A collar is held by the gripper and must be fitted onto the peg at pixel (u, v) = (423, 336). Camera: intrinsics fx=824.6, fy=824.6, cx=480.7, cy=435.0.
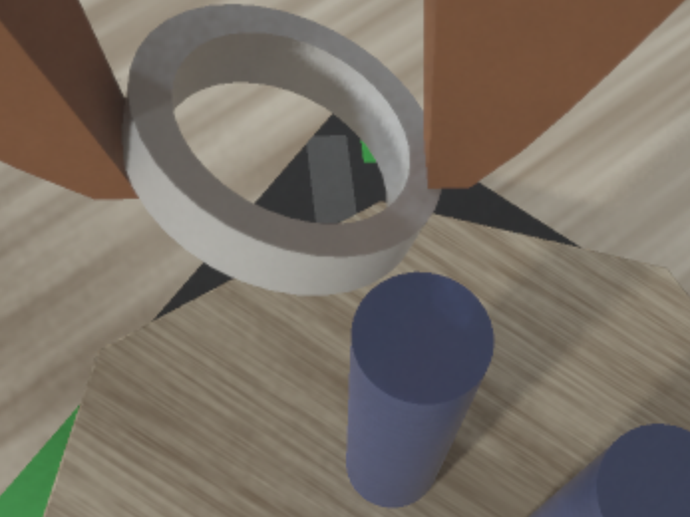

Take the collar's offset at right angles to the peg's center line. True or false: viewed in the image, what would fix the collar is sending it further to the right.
True

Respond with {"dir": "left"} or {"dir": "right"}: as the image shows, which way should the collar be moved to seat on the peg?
{"dir": "right"}

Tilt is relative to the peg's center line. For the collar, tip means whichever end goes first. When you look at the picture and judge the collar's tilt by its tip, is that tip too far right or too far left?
The tip is too far left.

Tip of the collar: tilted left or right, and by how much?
Left by 17°

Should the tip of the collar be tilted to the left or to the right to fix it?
The tip should be tilted to the right.

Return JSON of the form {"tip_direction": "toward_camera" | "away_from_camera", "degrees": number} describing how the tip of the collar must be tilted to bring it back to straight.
{"tip_direction": "away_from_camera", "degrees": 10}

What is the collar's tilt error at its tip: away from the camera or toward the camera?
The tip is off by 10° toward the camera.

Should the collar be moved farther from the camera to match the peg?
No

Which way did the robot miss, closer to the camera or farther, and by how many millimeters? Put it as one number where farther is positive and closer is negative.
+13.4 mm
